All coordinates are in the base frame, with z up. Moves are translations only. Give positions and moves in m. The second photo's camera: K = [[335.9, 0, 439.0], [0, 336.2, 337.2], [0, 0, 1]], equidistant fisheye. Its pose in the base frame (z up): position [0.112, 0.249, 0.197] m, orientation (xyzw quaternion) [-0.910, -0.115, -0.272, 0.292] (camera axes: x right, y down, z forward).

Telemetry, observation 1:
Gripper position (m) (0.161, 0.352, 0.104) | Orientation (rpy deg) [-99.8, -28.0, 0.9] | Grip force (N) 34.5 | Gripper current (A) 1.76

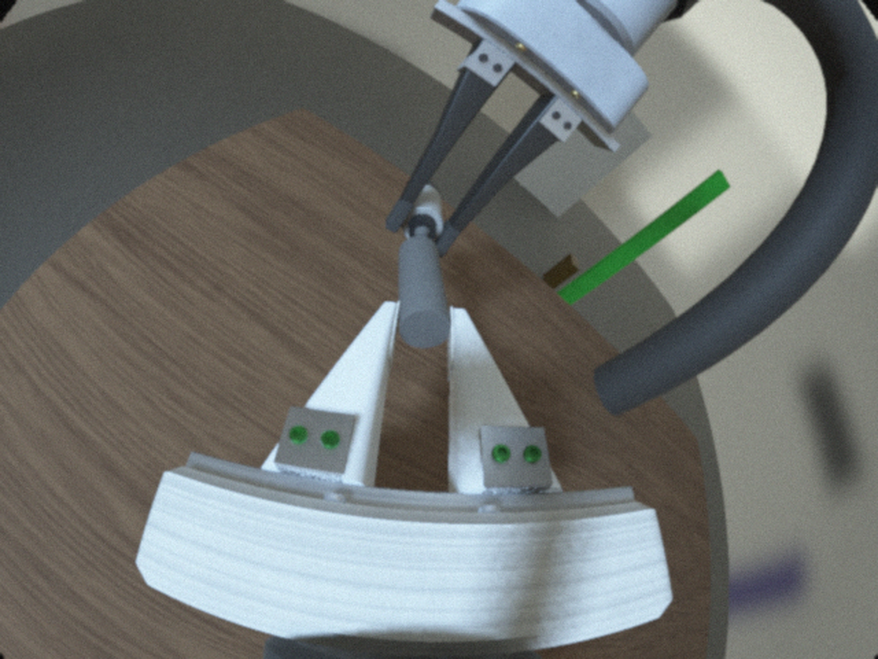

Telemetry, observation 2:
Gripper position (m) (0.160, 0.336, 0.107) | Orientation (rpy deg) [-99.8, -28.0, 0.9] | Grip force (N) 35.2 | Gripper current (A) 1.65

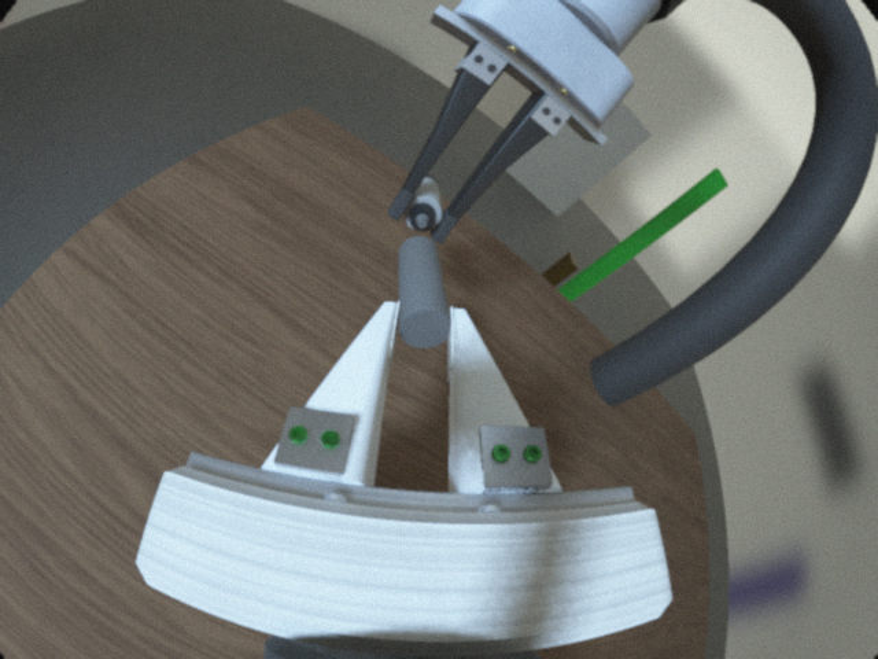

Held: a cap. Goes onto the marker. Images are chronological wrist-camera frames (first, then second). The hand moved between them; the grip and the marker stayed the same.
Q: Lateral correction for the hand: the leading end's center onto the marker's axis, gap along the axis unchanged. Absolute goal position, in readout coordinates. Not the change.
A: (0.159, 0.337, 0.112)

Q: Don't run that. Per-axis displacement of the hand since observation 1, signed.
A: (-0.001, -0.016, 0.003)
